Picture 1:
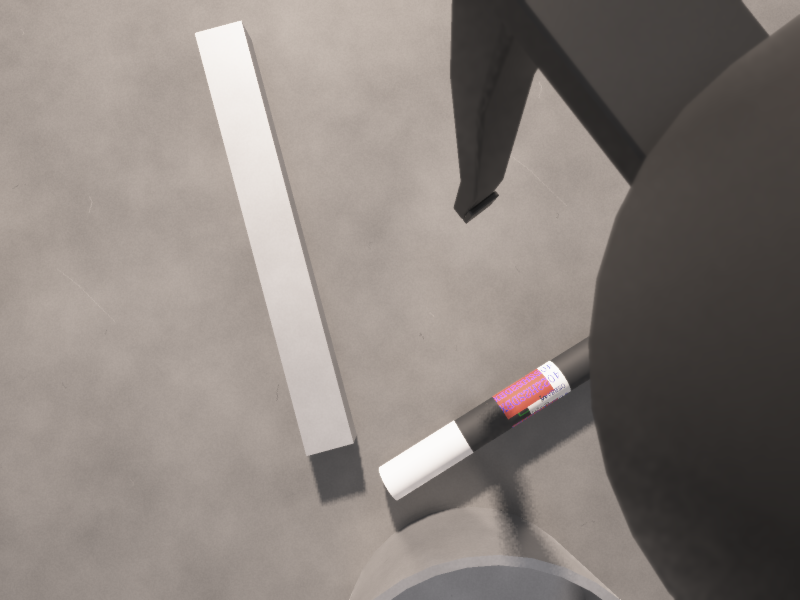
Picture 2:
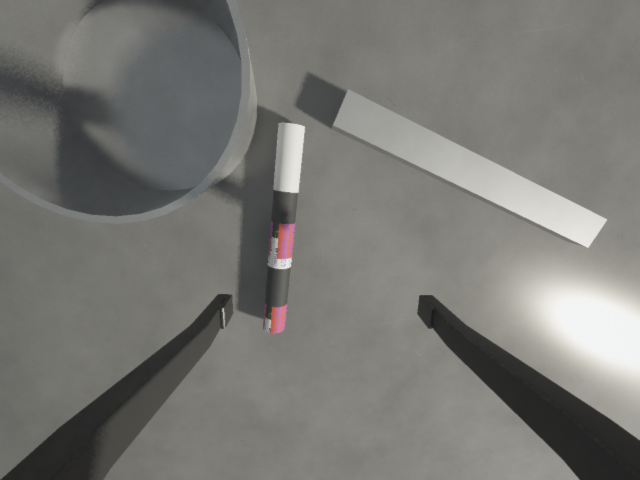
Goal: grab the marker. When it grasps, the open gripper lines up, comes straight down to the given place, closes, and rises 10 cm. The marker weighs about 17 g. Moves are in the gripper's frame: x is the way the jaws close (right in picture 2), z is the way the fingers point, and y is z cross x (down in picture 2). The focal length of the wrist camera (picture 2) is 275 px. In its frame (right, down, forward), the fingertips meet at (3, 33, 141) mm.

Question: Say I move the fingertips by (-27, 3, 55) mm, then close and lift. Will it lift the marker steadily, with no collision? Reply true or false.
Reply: true
